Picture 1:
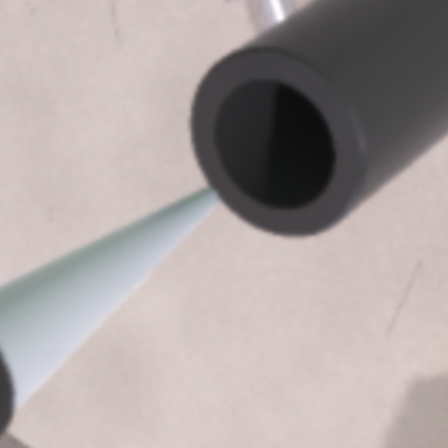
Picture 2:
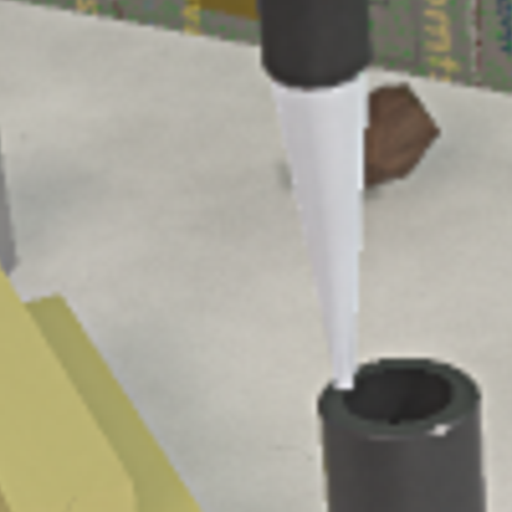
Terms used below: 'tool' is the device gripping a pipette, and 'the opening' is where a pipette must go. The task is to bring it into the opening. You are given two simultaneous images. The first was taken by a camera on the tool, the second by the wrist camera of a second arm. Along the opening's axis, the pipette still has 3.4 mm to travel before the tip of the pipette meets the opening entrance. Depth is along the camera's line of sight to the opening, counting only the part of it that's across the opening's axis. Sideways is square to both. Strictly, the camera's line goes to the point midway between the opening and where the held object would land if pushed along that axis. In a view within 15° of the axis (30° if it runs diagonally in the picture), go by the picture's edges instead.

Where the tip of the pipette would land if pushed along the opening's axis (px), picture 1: (228, 183)
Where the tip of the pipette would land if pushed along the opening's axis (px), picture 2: (347, 413)
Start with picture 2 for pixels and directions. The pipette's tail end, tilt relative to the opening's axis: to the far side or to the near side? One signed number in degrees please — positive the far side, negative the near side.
0
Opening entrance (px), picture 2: (398, 395)
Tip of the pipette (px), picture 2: (344, 385)
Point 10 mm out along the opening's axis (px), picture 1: (214, 187)
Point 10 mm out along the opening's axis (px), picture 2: (392, 313)
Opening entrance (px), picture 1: (274, 145)
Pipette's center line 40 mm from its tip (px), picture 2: (315, 34)
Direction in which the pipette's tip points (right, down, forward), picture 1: [0.57, -0.43, 0.70]
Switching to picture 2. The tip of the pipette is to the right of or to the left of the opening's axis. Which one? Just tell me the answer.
Left
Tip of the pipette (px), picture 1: (208, 197)
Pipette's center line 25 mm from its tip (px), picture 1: (46, 314)
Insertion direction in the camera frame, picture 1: [0.57, -0.43, 0.70]
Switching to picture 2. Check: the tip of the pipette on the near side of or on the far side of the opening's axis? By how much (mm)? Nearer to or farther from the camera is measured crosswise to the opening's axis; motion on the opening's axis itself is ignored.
Near side, 3 mm
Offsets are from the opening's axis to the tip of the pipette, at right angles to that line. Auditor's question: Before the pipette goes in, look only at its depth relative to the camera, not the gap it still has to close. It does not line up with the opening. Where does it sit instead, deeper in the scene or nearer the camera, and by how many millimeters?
Nearer the camera, 3 mm
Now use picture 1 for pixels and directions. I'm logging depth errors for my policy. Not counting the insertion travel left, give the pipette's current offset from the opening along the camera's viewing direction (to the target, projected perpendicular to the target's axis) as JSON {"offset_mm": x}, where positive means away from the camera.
{"offset_mm": 6}
